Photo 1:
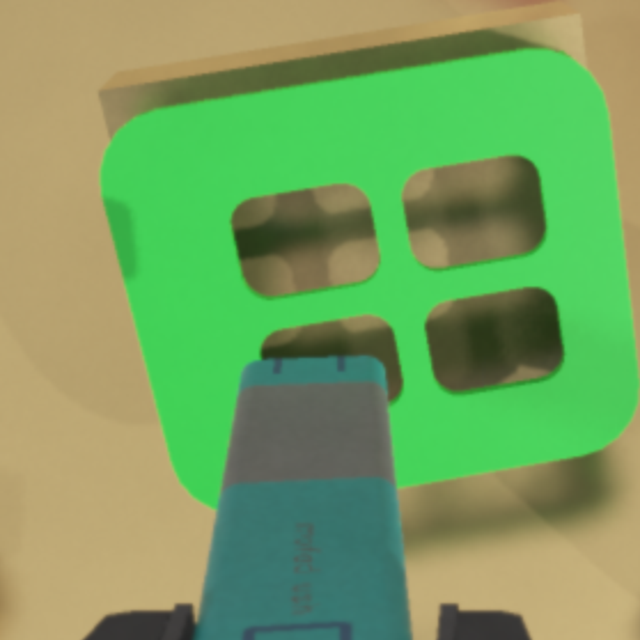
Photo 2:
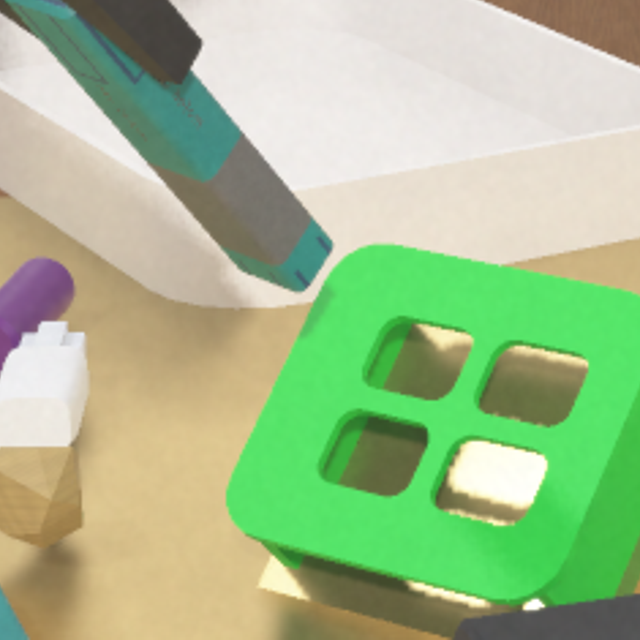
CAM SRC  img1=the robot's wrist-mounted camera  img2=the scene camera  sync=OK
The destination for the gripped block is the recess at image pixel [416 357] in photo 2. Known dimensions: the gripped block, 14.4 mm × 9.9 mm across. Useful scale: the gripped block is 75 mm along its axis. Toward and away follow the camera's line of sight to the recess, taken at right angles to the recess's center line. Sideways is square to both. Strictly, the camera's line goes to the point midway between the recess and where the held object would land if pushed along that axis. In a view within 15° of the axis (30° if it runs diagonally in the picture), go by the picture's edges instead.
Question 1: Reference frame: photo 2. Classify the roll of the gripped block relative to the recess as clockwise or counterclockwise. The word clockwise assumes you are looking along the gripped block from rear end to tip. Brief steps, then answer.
Across its tip, its midline runs from [274, 280] to [302, 236]
Matched to the recess, that would run from [277, 280] to [299, 236]
So it's rolled about 8° clockwise
So: Clockwise
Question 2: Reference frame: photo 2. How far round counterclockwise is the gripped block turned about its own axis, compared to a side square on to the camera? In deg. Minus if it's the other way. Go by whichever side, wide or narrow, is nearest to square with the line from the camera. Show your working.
Across its tip, its midline runs from [274, 280] to [302, 236]
Square to the camera, that would run from [268, 275] to [308, 241]
So it's rolled about 22° counterclockwise
So: 22
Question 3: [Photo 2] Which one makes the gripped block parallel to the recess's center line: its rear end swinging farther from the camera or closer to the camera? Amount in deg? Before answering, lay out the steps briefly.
Tip at [288, 258]
50 mm back along its center line: [135, 77]
If it were straight, that would be at [135, 77]
The difference has a component of 0.0 px farther from the camera
At about 4.99 px/mm, that's 0.0 / 4.99 = 0.0 mm
Its rear end leans asin(0.0 / 50) = 0° that way
So: 0°
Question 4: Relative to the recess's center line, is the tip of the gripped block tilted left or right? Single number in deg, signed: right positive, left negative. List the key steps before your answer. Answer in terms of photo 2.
Tip at [288, 258]
50 mm back along its center line: [135, 77]
If it were straight, that would be at [135, 77]
The difference has a component of 0.0 px right
At about 7.15 px/mm, that's 0.0 / 7.15 = 0.0 mm
Its rear end leans asin(0.0 / 50) = 0° that way
So: 0
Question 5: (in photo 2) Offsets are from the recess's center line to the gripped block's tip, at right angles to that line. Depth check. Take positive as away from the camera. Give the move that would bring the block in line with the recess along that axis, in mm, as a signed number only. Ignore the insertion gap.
+3.5
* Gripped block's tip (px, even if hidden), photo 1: [315, 401]
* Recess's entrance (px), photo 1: [306, 242]
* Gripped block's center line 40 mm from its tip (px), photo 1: [309, 577]
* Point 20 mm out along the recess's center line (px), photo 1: [303, 284]
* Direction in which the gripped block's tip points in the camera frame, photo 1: [-0.12, -0.39, 0.91]
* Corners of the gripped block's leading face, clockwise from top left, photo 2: [271, 225], [332, 248], [305, 291], [244, 268]
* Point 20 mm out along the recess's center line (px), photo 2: [364, 295]
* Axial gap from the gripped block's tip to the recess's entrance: 42.1 mm
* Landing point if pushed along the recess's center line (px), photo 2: [402, 393]
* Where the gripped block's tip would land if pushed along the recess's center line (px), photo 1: [318, 290]
